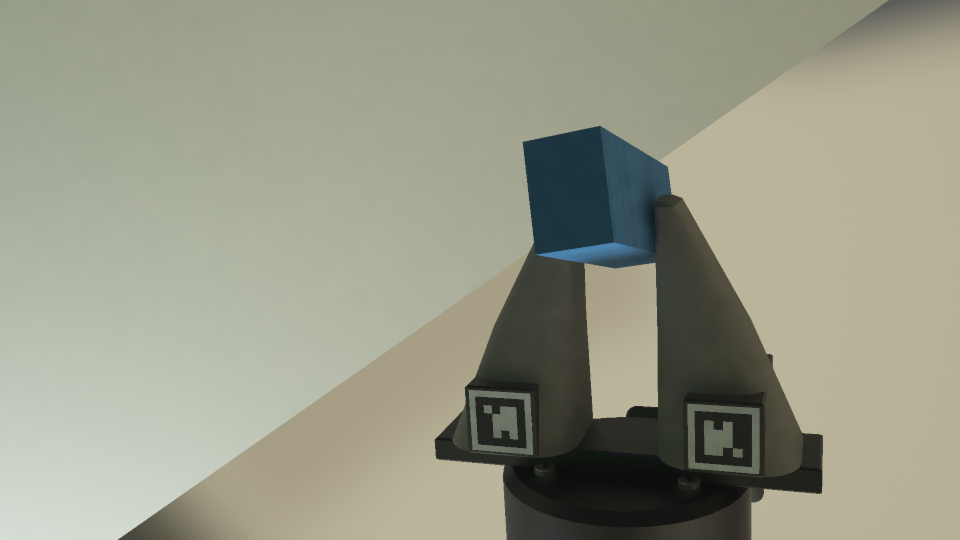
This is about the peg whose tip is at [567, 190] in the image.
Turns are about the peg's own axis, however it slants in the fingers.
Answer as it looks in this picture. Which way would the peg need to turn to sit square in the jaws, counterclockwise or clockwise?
clockwise

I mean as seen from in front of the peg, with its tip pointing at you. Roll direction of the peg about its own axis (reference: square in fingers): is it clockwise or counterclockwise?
counterclockwise
